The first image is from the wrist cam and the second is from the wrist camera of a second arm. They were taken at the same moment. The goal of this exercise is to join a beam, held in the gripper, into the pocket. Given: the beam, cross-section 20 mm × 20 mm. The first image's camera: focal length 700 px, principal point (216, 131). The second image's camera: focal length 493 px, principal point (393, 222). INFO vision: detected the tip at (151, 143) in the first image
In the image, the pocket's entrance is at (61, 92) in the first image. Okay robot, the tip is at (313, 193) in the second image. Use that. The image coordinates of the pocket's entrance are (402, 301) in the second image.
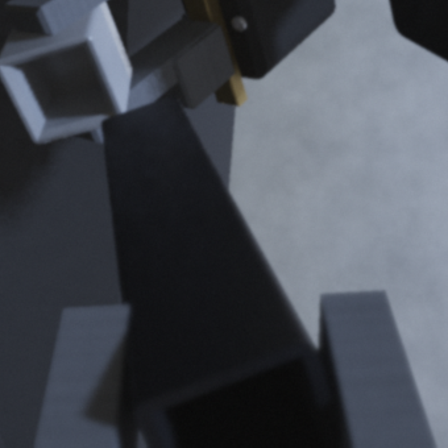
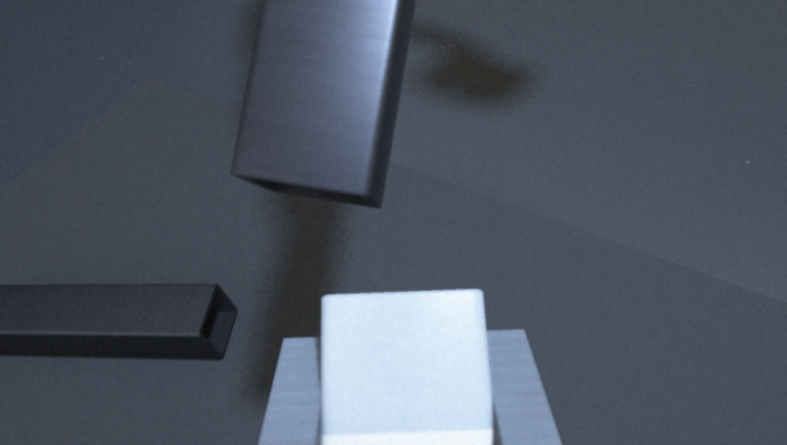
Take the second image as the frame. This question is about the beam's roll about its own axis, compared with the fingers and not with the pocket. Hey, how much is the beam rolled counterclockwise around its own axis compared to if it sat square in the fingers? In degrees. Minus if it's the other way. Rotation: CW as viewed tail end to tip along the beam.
14
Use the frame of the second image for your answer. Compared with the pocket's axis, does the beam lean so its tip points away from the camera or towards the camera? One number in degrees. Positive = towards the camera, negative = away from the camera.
-14
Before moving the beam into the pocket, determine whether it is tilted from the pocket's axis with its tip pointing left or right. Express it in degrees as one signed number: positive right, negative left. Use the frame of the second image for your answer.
-11
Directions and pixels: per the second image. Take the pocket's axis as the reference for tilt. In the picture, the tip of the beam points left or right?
left
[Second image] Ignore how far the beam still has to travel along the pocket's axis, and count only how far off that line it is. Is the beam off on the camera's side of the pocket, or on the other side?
the camera's side
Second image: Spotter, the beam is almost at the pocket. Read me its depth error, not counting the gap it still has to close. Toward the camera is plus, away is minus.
+19.9 mm
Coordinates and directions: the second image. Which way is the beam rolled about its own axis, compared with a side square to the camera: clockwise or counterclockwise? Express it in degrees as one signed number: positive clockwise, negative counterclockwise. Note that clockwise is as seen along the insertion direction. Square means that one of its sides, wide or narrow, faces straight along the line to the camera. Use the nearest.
13
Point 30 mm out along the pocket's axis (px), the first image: (40, 157)
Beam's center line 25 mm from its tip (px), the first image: (162, 179)
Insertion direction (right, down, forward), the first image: [-0.03, -0.53, 0.85]
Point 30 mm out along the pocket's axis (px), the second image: (396, 154)
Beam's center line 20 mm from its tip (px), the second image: (335, 68)
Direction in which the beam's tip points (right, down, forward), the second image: [-0.16, 0.99, -0.05]
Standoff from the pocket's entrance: 14.7 mm
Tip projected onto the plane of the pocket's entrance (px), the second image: (312, 287)
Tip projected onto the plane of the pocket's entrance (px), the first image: (153, 113)
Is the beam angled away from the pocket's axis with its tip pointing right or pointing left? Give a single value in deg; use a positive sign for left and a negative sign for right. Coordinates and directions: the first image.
5
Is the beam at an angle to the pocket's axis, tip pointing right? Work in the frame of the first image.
No
